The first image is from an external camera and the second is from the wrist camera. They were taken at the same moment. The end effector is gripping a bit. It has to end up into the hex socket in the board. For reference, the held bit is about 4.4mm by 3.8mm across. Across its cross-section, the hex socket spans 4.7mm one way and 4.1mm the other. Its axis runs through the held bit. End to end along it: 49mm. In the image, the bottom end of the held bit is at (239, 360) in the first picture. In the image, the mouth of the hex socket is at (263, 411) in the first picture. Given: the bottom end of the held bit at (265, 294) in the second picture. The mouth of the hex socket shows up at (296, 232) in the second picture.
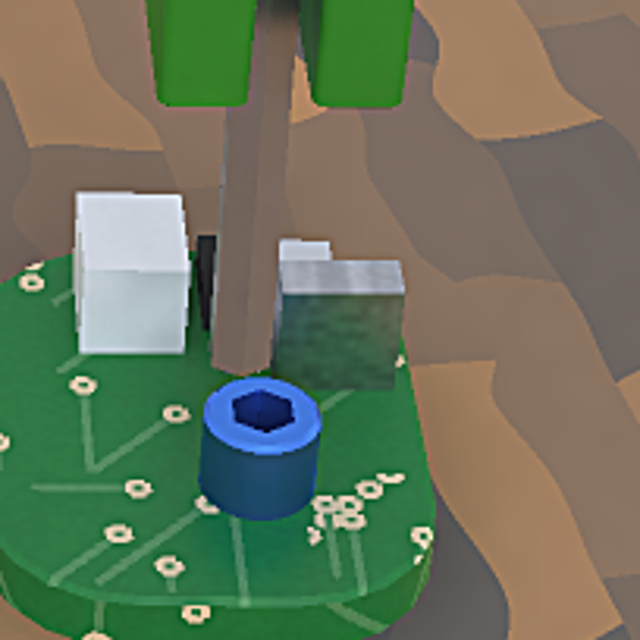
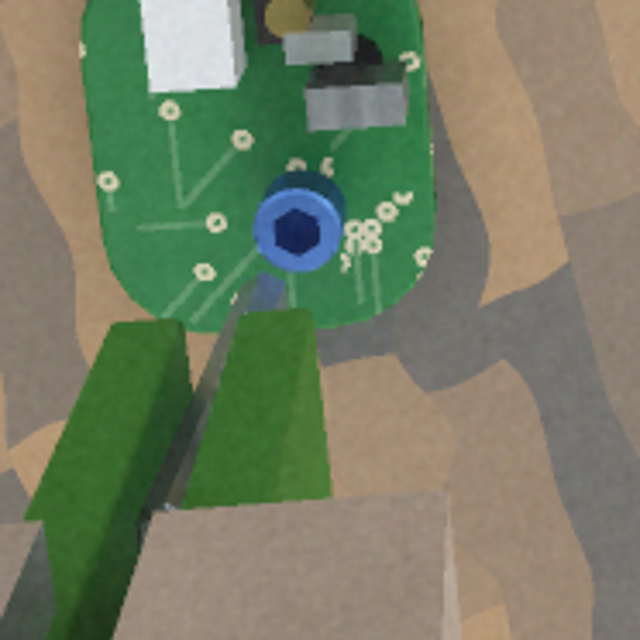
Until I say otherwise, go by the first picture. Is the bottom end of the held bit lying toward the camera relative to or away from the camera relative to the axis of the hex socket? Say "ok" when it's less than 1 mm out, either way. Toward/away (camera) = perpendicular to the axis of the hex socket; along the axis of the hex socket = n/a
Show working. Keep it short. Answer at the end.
The first picture: tip at (239, 360), hex socket at (263, 411)
The second picture: tip at (265, 294), hex socket at (296, 232)
Let g be the gap along the axis, d the offset away from the first picture's camera, and s the offset to the right in the first picture
s ≈ -1.9 mm
In the first picture it looks 3.1 mm out along the axis: 0.78 g + 0.63 d = 3.1
In the second picture it looks 5.9 mm out along the axis: 0.34 g - 0.92 d - 0.21 s = 5.9
Solving: g = 6.8 mm, d = -3.5 mm
Answer: Toward
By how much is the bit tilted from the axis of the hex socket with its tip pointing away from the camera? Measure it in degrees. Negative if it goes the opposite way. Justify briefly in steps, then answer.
If it were straight, the bit would be seen about 52° from end-on
It's seen about 55° from end-on
Its back end leans 55 - 52 = 3° away from the camera, so its tip points toward the camera
Answer: -3
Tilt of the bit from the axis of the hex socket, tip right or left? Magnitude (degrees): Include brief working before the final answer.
Tip at (239, 360)
20 mm back along its center line: (258, 100)
If it were straight, that would be at (261, 109)
The difference has a component of 3.3 px left
At about 15.99 px/mm, that's 3.3 / 15.99 = 0.2 mm
Its back end leans asin(0.2 / 20) = 1° that way, so its tip points right
Answer: Right, 1°
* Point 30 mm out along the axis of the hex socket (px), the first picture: (298, 40)
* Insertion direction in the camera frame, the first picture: [-0.03, 0.83, 0.56]
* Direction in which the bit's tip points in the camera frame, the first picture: [-0.02, 0.86, 0.51]
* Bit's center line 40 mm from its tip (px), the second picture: (191, 478)
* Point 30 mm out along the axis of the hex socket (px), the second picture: (257, 363)
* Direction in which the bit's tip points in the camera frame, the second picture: [-0.03, -0.17, 0.99]
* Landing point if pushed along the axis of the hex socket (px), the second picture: (273, 267)
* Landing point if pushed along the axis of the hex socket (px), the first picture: (231, 441)
